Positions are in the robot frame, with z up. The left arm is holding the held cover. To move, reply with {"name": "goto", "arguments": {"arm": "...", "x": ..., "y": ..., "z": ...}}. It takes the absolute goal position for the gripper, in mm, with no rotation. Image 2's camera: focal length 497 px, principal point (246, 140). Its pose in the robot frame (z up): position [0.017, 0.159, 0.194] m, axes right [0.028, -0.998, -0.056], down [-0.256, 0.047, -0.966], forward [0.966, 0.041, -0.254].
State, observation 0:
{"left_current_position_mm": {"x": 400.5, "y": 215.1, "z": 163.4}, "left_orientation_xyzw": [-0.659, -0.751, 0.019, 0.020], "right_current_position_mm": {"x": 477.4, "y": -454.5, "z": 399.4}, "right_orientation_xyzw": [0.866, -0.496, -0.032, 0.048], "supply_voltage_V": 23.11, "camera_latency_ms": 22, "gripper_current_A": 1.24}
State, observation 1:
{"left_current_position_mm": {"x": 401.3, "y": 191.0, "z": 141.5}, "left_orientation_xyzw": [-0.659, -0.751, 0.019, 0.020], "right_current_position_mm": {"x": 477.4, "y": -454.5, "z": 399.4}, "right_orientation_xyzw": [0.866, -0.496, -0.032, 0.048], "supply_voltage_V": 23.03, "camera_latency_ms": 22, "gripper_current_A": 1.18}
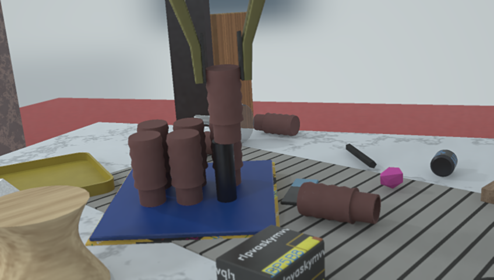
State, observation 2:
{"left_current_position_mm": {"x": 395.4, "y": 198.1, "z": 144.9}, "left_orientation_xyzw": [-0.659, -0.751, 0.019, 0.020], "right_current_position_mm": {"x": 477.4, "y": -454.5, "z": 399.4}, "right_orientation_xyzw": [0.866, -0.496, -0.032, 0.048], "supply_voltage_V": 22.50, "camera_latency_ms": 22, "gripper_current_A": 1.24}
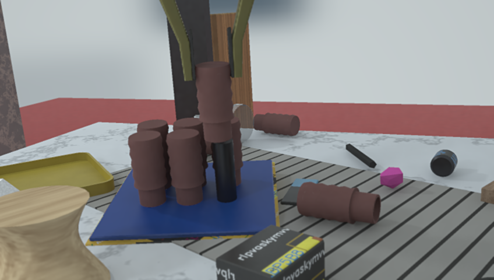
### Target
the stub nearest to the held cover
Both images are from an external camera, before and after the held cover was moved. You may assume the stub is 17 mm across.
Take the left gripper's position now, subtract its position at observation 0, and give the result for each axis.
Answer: {"x": -5.1, "y": -17.0, "z": -18.5}
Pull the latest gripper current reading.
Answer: 1.24 A
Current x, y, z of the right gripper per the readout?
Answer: {"x": 477.4, "y": -454.5, "z": 399.4}
